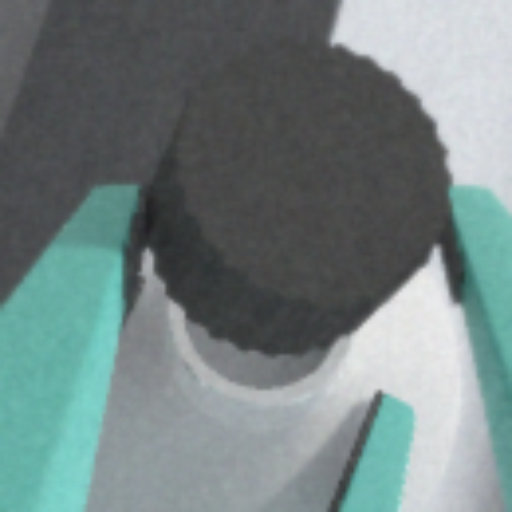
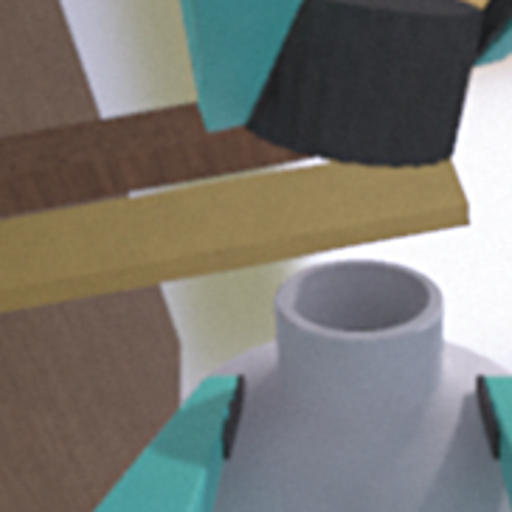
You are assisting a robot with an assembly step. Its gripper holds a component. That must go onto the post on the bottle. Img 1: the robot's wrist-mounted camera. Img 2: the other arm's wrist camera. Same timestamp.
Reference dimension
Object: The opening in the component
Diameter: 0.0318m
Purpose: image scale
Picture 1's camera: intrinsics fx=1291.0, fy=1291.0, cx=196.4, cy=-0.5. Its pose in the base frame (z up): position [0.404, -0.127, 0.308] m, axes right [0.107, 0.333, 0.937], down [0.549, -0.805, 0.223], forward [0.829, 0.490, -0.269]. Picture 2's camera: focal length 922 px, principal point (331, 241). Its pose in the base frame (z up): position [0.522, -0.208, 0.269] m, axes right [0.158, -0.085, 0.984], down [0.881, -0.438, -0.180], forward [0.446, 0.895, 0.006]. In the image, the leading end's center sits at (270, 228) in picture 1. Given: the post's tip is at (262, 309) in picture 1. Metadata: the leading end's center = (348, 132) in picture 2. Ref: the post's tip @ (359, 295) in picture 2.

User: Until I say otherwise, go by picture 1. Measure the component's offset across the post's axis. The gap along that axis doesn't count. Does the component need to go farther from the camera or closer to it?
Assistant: Closer to the camera, by 1.9 mm.
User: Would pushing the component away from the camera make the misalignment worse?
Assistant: Yes
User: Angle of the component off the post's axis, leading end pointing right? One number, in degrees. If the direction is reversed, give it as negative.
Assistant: -10
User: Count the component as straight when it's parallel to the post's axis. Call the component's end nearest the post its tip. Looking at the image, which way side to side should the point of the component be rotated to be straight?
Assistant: Right
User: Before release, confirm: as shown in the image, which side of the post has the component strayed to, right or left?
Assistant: Left
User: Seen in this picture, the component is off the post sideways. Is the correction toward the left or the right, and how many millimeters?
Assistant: Toward the right, 1.3 mm
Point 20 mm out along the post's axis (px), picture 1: (271, 268)
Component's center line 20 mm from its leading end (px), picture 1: (309, 174)
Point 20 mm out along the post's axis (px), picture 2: (358, 194)
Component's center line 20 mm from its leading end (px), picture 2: (367, 13)
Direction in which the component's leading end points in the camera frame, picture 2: [-0.14, 0.92, 0.37]
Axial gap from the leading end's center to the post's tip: 30.7 mm
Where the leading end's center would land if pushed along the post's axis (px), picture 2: (350, 290)
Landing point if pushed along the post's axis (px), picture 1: (256, 296)
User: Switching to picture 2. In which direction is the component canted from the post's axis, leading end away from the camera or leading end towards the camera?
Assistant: Towards
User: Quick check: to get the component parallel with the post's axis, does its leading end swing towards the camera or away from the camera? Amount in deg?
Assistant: Away, 4°
